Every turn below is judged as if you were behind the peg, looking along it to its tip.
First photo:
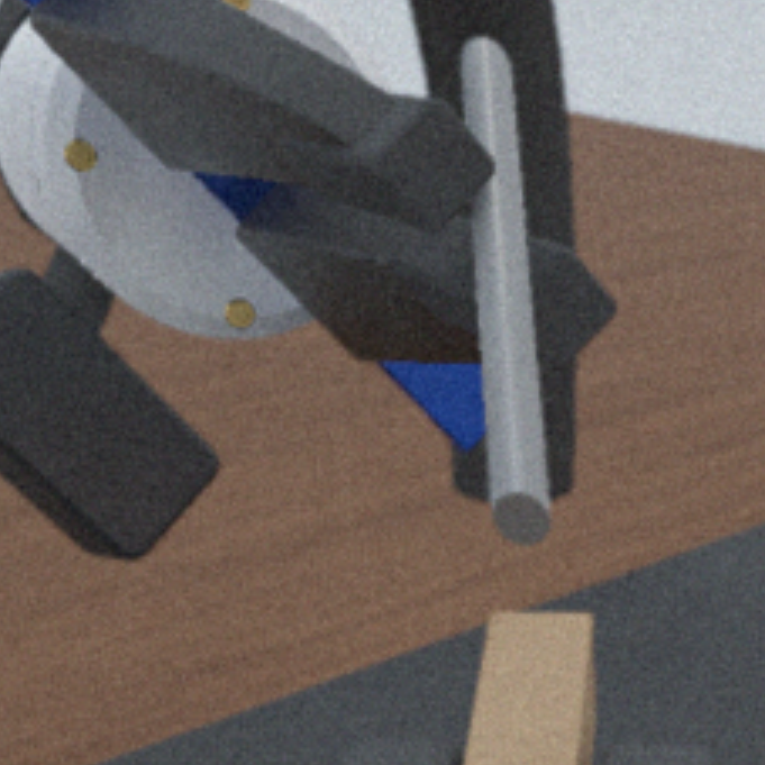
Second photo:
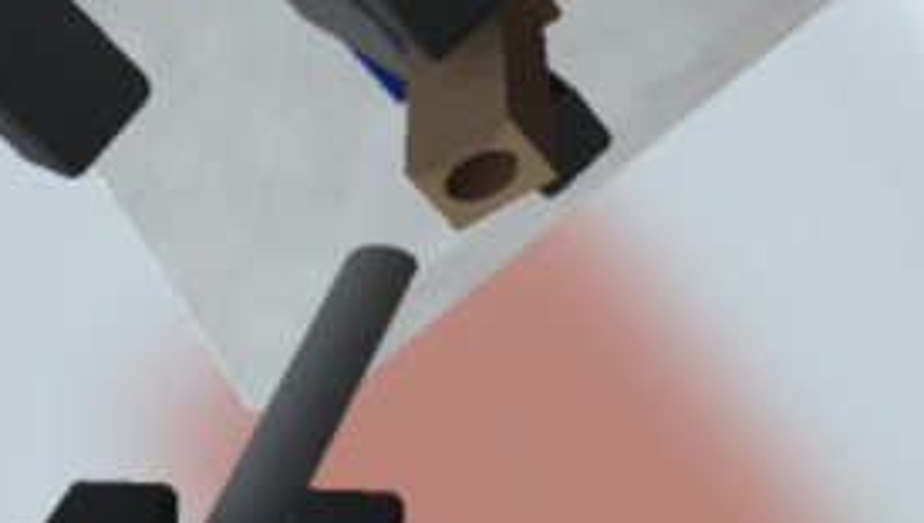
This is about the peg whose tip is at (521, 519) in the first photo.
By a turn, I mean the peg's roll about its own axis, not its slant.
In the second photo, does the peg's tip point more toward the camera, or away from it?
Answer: Away
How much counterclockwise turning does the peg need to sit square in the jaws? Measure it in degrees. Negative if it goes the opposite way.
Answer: -27
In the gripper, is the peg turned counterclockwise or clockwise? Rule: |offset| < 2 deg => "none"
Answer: Counterclockwise
